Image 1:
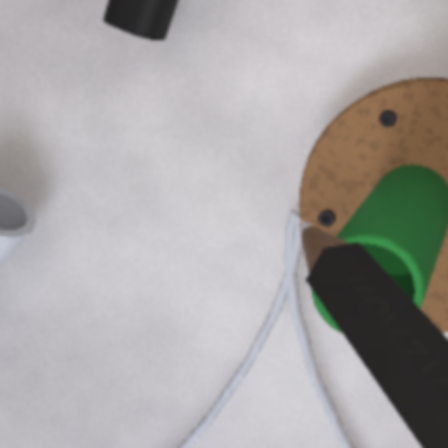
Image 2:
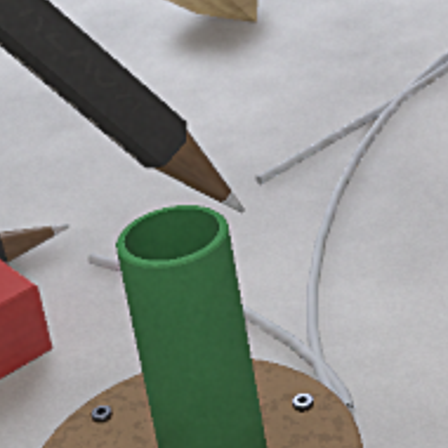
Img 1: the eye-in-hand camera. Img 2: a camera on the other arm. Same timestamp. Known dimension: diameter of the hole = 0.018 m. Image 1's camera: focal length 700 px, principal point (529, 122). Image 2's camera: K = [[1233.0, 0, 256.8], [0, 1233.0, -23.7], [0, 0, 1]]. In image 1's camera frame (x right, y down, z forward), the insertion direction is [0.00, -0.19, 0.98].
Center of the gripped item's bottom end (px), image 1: (301, 223)
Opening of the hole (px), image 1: (367, 289)
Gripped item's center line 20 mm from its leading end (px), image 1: (341, 274)
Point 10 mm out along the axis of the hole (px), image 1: (353, 313)
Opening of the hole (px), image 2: (171, 233)
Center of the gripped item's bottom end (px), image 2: (242, 210)
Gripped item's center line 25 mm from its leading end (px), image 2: (144, 126)
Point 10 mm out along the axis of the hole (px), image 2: (162, 186)
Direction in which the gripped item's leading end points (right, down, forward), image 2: [0.65, 0.64, 0.40]
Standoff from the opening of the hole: 9 mm
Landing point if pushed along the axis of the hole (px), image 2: (249, 253)
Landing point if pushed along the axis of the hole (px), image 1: (316, 208)
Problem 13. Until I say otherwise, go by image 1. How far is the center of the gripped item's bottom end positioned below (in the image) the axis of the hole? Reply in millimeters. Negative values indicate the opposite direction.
-16
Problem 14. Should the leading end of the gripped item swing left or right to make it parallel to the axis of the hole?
Right
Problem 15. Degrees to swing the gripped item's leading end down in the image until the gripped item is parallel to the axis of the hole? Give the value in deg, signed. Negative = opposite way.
5.9
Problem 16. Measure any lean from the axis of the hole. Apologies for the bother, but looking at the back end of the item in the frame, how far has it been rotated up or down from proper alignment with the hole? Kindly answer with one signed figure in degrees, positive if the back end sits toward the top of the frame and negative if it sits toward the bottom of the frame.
-5.9°
